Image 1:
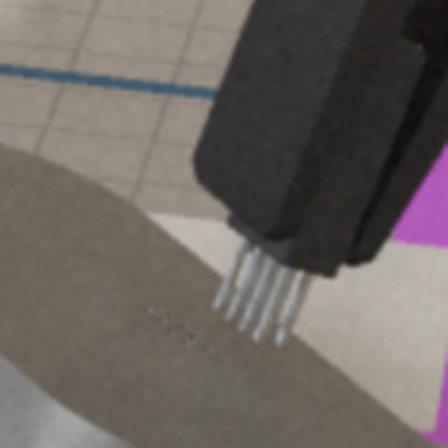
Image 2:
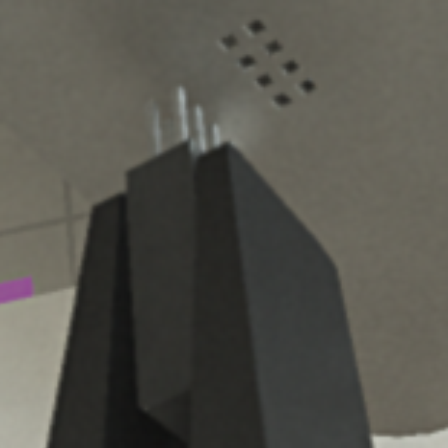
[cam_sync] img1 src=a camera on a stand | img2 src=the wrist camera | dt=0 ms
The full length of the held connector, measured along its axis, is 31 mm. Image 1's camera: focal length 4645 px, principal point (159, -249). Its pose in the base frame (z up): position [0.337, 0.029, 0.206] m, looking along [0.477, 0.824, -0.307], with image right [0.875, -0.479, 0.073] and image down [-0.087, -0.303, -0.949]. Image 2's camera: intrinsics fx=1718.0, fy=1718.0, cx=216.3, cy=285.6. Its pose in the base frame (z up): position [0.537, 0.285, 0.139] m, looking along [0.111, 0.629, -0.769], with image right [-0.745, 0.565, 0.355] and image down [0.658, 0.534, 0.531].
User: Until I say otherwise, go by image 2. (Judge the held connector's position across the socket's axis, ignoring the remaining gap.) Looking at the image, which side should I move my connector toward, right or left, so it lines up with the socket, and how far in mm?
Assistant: Right, 7 mm

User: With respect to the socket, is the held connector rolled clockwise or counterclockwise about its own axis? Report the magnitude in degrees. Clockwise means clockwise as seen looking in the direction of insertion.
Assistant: clockwise, 1 degree

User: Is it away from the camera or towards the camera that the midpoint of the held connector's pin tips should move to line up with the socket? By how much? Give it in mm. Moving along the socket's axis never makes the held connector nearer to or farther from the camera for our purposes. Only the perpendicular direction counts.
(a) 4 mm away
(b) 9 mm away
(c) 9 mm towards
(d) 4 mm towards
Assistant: d

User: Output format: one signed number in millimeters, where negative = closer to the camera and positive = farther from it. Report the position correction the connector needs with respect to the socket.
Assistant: -4
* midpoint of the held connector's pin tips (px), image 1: (248, 328)
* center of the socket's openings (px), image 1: (175, 328)
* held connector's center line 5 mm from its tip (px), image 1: (268, 279)
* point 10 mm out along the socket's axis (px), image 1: (220, 231)
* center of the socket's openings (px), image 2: (268, 65)
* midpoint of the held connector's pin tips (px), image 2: (190, 124)
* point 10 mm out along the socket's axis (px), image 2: (275, 151)
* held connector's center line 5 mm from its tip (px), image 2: (194, 168)
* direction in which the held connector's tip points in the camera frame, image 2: [-0.08, -0.75, 0.65]
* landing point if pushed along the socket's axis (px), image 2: (189, 109)
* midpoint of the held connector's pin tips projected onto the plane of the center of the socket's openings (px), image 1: (240, 346)
